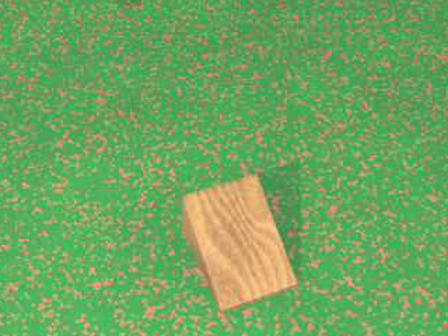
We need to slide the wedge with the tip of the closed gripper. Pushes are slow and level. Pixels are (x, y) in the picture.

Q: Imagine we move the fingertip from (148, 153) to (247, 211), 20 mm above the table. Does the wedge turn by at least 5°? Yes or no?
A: Yes

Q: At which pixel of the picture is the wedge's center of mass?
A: (233, 236)
